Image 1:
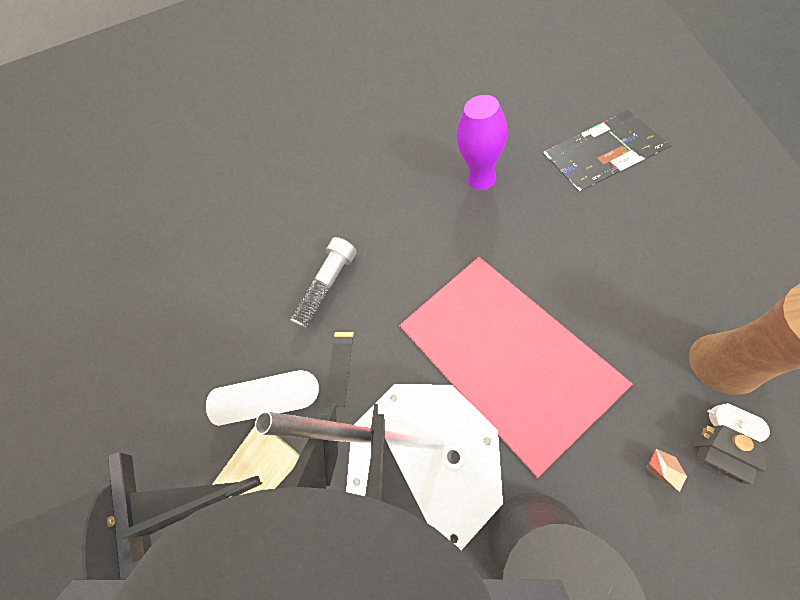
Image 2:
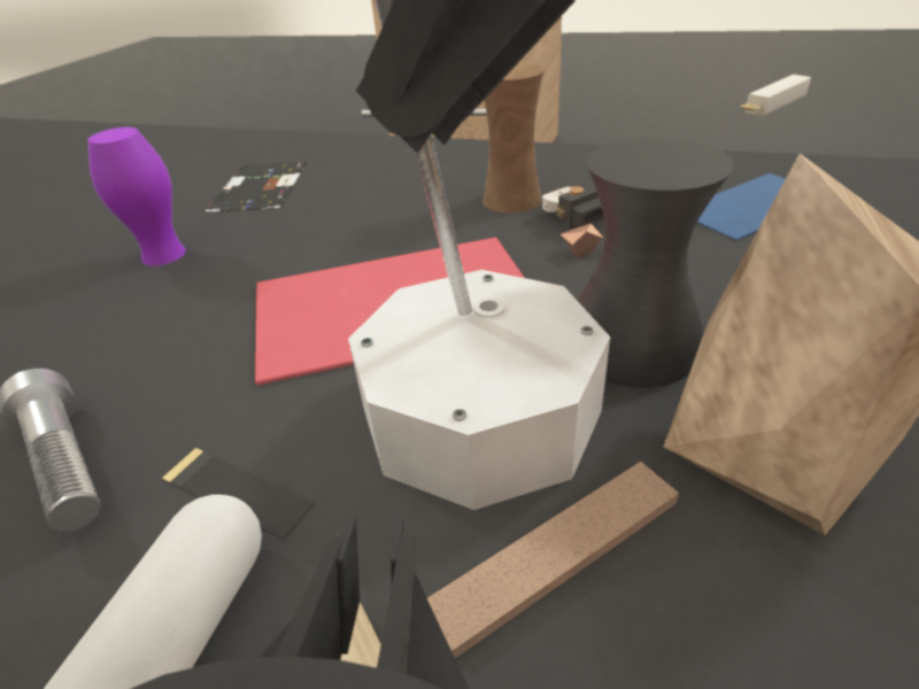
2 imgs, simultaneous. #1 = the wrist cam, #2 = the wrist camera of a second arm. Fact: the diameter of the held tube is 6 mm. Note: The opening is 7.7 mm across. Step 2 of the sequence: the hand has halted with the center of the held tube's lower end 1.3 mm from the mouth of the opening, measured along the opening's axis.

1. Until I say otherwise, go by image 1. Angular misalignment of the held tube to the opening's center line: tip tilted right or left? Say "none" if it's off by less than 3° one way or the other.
Right

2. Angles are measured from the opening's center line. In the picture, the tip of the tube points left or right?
right

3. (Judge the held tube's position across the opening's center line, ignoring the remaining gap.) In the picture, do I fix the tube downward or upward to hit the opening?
Fix it downward in the picture.

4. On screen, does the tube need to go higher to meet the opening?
No

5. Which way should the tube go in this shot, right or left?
It should go right.

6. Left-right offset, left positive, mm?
7 mm

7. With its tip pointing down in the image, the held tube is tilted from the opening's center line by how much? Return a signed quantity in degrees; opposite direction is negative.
+1
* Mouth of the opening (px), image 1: (453, 457)
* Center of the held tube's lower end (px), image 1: (439, 444)
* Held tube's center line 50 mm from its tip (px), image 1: (401, 439)
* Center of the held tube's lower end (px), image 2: (464, 310)
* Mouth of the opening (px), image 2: (488, 305)
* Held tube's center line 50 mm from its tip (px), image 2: (438, 206)
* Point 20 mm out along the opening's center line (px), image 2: (486, 261)
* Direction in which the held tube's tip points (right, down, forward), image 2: [0.18, 0.62, 0.76]
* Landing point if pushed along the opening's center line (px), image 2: (465, 312)
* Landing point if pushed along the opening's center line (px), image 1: (439, 444)
